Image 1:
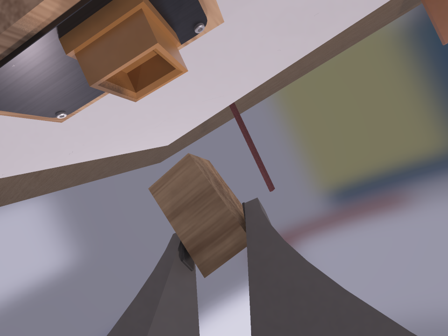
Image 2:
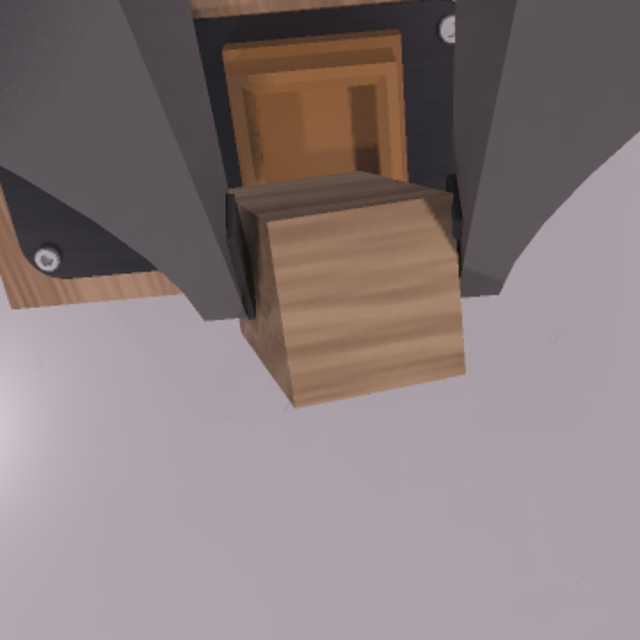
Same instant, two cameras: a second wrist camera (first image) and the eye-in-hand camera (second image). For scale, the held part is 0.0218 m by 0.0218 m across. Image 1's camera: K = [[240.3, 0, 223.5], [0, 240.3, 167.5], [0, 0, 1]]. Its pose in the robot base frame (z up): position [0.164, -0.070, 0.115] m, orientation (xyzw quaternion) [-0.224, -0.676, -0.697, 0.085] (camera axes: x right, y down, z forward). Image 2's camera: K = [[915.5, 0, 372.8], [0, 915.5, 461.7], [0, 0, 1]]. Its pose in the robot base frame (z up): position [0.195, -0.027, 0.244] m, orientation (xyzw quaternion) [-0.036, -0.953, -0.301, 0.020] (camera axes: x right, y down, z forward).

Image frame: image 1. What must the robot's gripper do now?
Swing the held part's tail end 9° left and 17° away from the camera, pivoting on its tip. Move the held part 3.2 mm right and 3.7 mm toward the camera. Then push it straight in.
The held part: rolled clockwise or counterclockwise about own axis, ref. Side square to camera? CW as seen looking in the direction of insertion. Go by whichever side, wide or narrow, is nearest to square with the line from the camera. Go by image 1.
counterclockwise
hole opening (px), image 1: (144, 77)
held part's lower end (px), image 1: (181, 173)
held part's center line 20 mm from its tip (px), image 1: (207, 211)
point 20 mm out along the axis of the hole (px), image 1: (164, 120)
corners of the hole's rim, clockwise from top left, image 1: (105, 84), (153, 53), (177, 72), (137, 96)
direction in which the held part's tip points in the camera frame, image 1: [-0.58, -0.77, 0.27]
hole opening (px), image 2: (321, 153)
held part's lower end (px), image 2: (298, 252)
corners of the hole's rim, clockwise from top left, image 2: (254, 97), (376, 86), (384, 206), (270, 216)
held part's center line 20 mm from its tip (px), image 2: (330, 274)
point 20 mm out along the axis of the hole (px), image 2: (323, 188)
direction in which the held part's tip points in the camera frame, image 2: [-0.29, -0.35, 0.89]
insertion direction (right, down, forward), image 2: [-0.06, -0.57, 0.82]
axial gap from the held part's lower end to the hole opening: 42.6 mm
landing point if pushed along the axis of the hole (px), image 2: (300, 168)
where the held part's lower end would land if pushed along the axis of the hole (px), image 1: (139, 84)
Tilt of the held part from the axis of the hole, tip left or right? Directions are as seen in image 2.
left
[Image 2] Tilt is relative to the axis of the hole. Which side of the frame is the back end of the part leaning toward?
Right
